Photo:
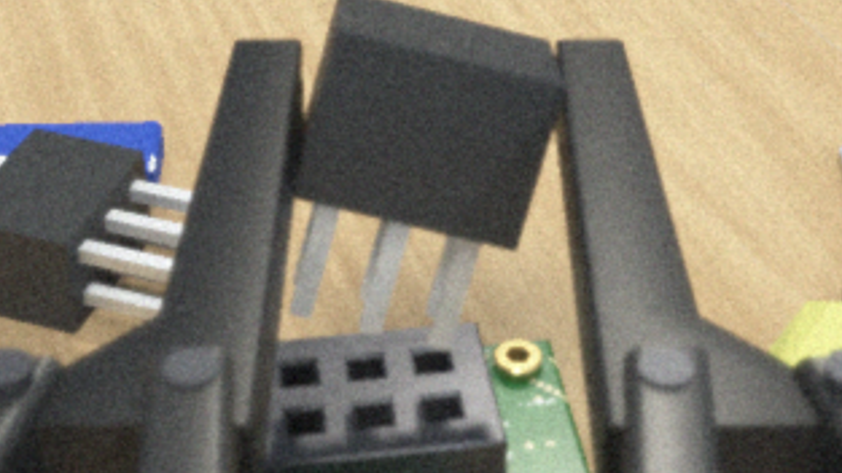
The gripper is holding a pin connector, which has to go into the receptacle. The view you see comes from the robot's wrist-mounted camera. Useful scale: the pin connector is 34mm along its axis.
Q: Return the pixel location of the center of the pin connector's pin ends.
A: (369,312)

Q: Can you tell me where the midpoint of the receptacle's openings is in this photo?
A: (369,389)

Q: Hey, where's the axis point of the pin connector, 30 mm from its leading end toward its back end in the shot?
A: (439,69)

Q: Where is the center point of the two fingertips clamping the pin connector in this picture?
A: (428,79)

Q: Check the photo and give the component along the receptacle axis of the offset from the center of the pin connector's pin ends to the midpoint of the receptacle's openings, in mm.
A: 11.4 mm

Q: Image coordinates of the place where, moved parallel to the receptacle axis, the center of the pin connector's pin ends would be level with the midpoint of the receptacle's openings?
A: (371,388)

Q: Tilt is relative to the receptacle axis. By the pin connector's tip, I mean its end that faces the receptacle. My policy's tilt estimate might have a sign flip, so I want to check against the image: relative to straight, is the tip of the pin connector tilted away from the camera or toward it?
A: The tip is tilted toward the camera.

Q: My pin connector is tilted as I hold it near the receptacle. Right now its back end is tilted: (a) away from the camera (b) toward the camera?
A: a

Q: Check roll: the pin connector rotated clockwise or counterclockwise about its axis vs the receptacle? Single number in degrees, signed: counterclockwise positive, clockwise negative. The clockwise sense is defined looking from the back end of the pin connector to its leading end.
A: -8

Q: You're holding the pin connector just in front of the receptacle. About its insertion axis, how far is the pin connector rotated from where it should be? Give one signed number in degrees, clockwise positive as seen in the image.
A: +8°

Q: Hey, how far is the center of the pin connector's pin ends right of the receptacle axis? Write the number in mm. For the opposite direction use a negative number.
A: 0.2

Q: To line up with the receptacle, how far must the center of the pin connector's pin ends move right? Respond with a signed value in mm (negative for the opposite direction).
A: -0.2

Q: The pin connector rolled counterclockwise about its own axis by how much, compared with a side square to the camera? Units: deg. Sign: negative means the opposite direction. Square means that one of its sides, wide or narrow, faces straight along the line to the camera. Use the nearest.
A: 7
